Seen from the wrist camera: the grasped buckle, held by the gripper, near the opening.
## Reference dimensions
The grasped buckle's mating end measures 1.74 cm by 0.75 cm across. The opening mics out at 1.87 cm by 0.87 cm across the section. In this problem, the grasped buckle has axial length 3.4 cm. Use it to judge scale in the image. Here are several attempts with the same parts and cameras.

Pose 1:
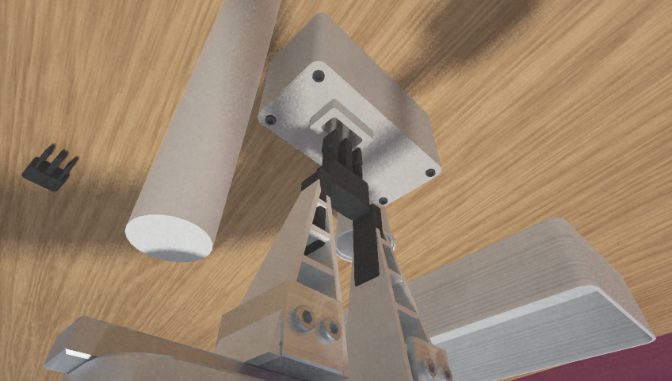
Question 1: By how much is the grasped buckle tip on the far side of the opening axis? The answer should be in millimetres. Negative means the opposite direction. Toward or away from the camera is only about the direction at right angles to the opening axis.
0.0

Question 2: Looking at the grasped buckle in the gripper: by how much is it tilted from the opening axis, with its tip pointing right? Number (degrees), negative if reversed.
0

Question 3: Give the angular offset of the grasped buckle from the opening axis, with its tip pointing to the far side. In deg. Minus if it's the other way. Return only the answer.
0
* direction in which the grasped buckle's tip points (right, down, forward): [0.00, -0.74, 0.67]

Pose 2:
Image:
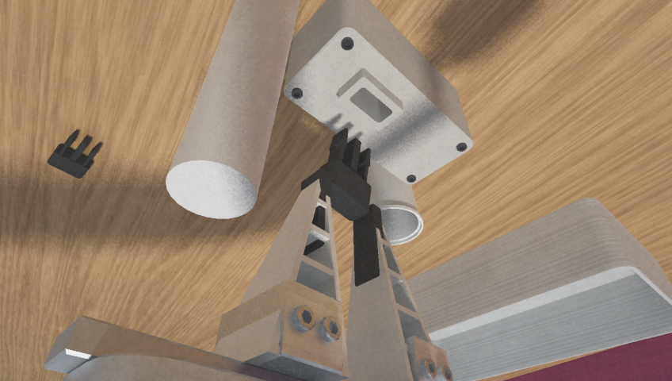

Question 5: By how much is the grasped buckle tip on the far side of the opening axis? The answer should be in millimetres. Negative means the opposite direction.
10.4

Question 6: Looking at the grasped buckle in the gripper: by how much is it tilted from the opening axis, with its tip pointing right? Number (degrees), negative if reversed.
8

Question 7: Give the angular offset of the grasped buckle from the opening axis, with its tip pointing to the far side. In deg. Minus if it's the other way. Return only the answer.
0
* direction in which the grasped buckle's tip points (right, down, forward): [0.14, -0.75, 0.65]

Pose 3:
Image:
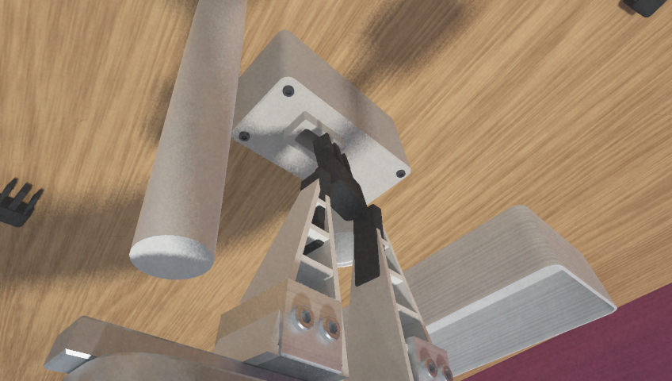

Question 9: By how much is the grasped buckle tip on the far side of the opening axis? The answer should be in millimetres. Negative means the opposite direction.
-4.9

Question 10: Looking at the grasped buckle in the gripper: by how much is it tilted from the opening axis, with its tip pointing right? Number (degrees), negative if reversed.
-4

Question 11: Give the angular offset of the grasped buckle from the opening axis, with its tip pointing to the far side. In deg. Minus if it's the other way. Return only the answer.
3
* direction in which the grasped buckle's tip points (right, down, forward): [-0.18, -0.67, 0.72]

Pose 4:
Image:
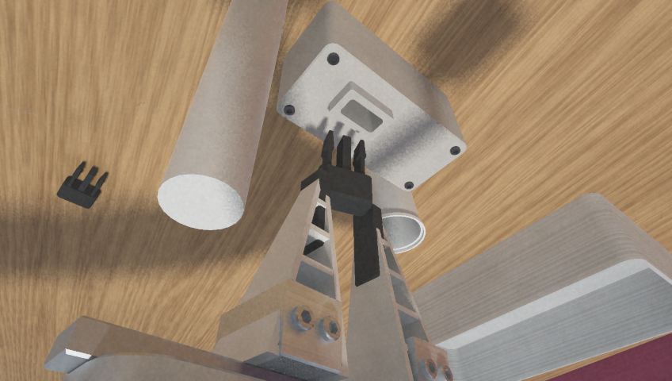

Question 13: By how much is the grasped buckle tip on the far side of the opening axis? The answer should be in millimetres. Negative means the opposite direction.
4.0

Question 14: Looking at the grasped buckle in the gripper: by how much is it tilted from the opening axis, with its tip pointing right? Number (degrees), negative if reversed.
3

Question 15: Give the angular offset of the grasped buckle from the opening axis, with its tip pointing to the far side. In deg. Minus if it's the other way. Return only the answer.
-4
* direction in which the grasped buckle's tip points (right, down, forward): [0.02, -0.77, 0.63]

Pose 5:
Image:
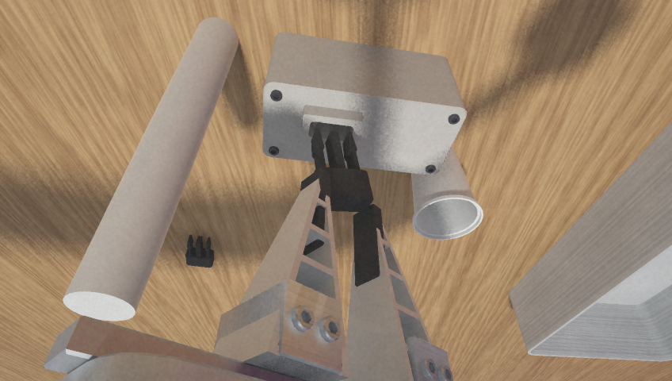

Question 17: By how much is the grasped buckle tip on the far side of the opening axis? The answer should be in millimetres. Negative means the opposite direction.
-2.6

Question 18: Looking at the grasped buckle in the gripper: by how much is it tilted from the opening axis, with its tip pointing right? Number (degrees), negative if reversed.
-9

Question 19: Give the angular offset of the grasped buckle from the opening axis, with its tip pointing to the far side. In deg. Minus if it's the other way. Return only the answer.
-9
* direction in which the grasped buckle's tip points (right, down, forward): [-0.16, -0.83, 0.54]

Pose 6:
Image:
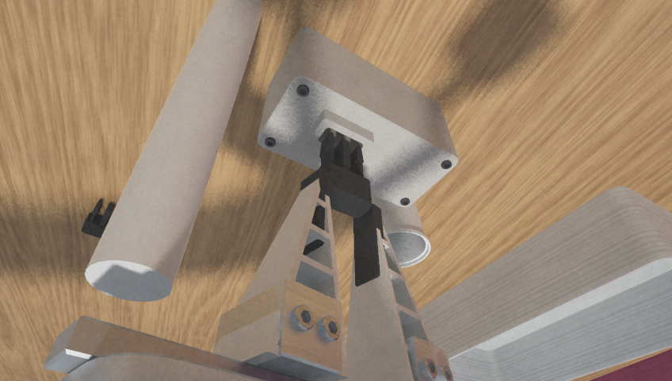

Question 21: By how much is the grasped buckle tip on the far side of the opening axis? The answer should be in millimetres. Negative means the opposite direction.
0.3

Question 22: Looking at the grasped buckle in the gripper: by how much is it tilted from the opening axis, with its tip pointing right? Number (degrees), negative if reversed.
0

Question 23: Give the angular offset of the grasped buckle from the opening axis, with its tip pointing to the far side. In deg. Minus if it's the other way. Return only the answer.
0
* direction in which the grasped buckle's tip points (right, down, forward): [-0.01, -0.72, 0.69]

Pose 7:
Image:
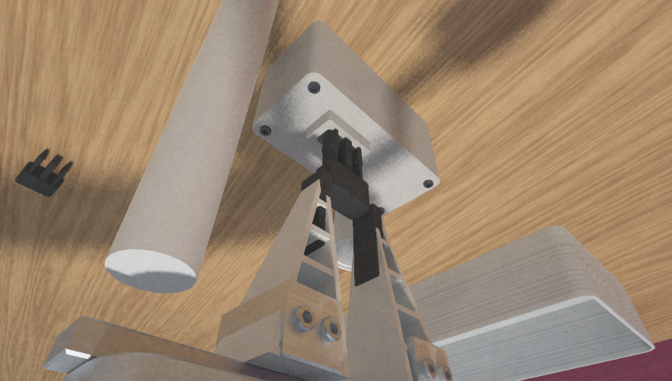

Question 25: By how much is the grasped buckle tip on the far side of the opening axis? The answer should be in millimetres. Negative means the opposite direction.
-1.5

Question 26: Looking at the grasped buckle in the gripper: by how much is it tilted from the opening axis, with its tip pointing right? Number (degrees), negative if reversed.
0

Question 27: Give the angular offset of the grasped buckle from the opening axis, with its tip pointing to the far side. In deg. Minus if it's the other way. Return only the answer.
0
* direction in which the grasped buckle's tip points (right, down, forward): [0.00, -0.75, 0.67]

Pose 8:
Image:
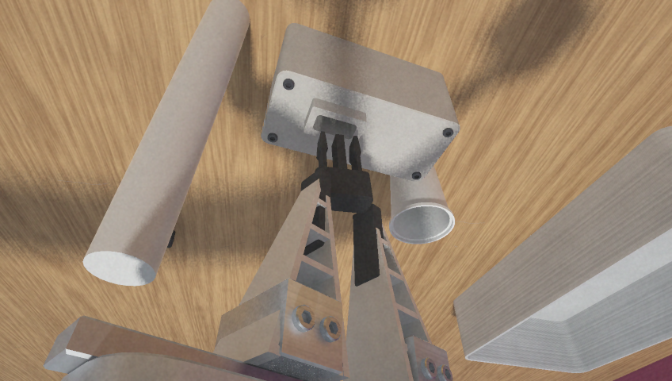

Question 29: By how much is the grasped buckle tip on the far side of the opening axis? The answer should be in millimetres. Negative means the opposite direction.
-2.7

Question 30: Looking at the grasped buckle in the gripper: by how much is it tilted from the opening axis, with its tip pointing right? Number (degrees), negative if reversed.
-4

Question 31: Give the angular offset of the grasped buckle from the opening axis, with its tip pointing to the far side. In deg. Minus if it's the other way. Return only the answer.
-4
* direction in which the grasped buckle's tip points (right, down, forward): [-0.07, -0.79, 0.61]
